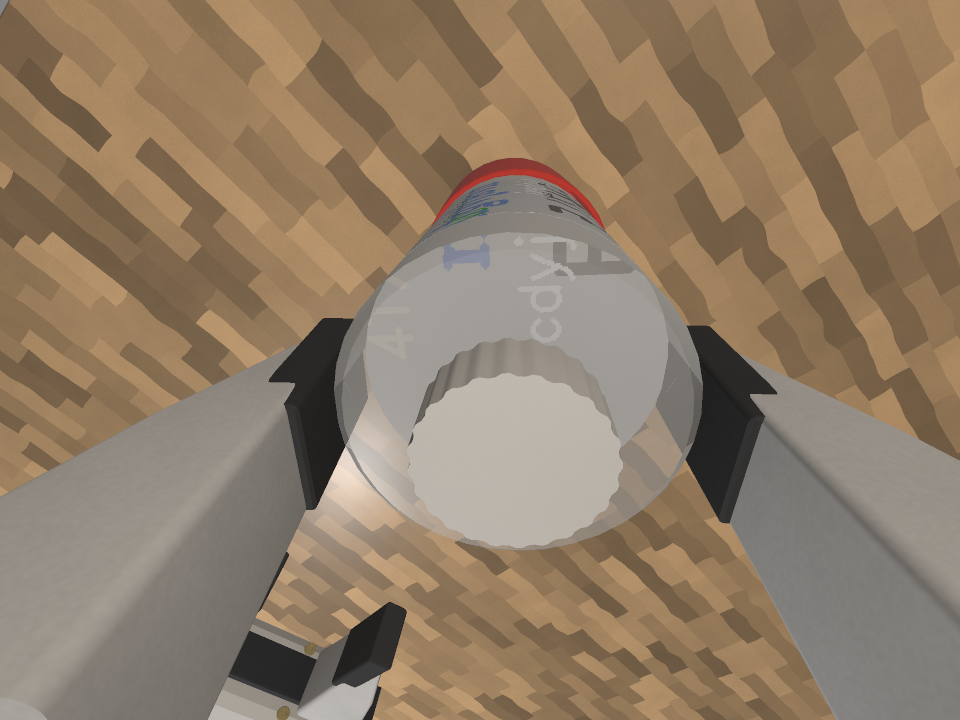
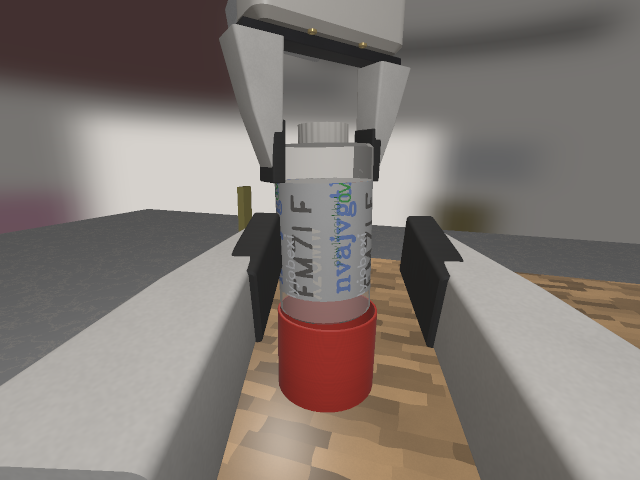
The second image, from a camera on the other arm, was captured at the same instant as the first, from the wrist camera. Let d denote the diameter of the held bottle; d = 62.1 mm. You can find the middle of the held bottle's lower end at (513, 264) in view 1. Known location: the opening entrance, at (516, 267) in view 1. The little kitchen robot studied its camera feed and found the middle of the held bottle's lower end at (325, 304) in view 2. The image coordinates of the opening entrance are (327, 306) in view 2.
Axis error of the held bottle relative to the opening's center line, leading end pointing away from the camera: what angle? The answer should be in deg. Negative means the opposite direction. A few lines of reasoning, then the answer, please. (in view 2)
If it were straight, the held bottle would be seen about 65° from end-on
It's seen about 65° from end-on
Its back end leans 65 - 65 = 0°
So: 0
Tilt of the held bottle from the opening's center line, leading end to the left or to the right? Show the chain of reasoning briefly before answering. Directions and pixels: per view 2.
Leading end at (325, 304)
50 mm back along its center line: (324, 234)
If it were straight, that would be at (326, 234)
The difference has a component of 2.7 px to the left
At about 1.51 px/mm, that's 2.7 / 1.51 = 1.8 mm
Its back end leans asin(1.8 / 50) = 2° that way, so its leading end points to the right
So: Right
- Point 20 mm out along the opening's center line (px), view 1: (518, 284)
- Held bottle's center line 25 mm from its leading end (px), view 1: (513, 283)
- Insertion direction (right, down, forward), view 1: [0.03, -0.45, 0.89]
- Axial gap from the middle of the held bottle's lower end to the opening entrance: 1.2 mm
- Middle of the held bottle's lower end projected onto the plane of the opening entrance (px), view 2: (325, 305)
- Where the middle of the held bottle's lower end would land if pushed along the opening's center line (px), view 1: (513, 263)
